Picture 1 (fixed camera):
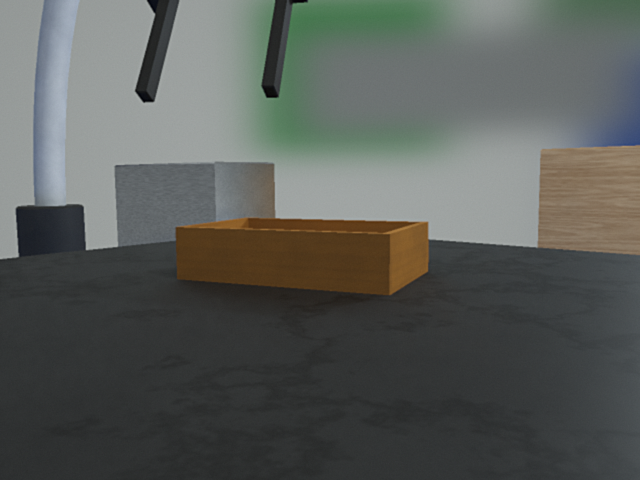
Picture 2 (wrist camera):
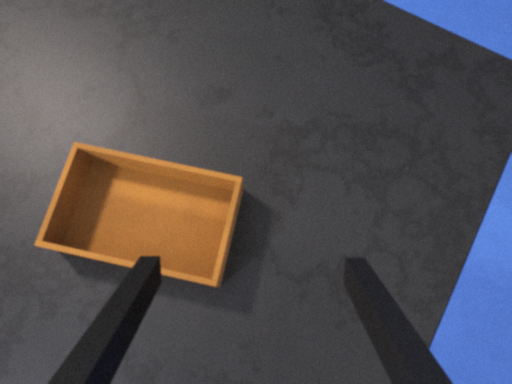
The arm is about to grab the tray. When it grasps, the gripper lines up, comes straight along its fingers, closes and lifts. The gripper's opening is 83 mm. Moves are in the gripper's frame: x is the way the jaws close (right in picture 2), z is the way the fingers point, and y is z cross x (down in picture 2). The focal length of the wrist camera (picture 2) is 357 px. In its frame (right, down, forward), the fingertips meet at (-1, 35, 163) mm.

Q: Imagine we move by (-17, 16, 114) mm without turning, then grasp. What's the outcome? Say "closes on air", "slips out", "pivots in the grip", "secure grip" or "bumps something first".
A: secure grip

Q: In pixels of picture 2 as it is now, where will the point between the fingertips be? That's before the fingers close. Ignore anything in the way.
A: (230, 220)
